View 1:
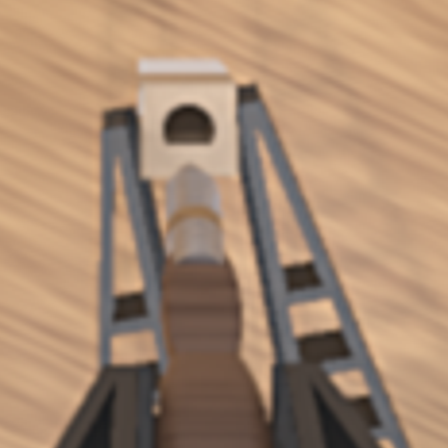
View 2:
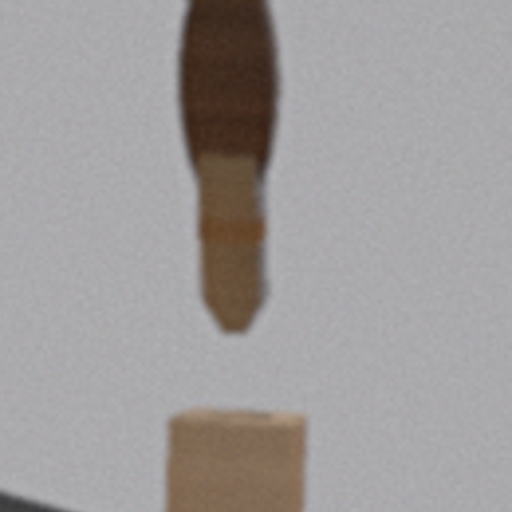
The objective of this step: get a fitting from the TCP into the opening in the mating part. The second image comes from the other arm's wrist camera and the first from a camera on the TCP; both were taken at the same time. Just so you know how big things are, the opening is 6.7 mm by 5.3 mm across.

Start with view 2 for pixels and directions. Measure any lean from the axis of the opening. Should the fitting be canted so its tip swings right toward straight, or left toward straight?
Left
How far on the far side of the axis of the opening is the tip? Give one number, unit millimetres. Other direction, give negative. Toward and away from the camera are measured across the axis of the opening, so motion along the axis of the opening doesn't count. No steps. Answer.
-4.0
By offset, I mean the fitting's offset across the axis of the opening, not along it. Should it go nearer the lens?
No
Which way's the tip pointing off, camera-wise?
Away from the camera.
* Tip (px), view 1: (189, 171)
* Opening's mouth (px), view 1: (188, 130)
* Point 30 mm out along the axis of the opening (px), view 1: (197, 159)
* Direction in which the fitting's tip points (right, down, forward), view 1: [-0.01, -0.53, 0.85]
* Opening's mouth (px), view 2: (240, 414)
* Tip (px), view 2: (235, 330)
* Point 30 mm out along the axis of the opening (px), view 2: (252, 98)
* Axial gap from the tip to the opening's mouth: 8.0 mm
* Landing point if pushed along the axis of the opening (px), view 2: (231, 417)
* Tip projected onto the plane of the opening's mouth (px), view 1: (187, 163)
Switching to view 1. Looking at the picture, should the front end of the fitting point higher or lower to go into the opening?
lower
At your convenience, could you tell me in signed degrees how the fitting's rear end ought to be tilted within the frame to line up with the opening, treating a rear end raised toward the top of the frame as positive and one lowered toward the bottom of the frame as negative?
+30°
